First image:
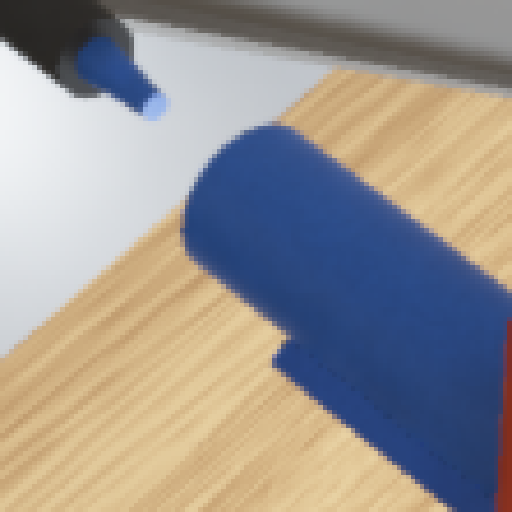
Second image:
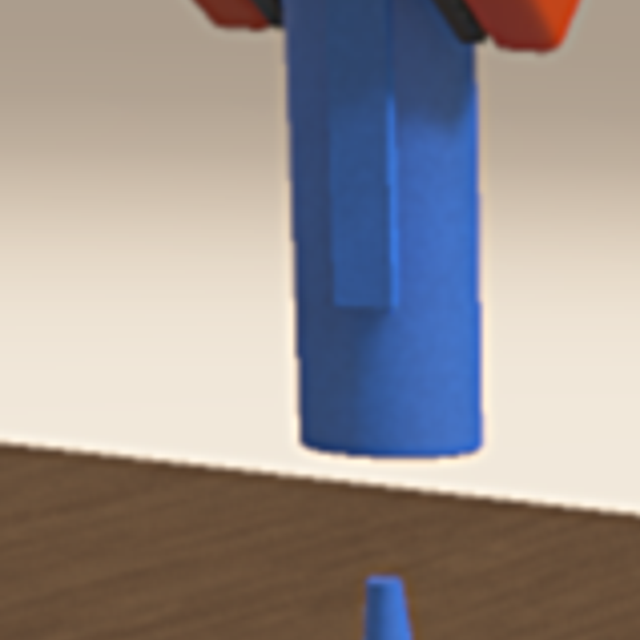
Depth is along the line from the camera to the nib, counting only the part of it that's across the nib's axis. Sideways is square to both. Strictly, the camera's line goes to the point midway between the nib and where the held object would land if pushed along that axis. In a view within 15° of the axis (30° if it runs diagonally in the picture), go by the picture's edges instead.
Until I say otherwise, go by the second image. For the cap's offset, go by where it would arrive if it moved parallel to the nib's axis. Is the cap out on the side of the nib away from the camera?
No

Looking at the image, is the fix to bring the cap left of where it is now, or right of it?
The fix is to bring it left.
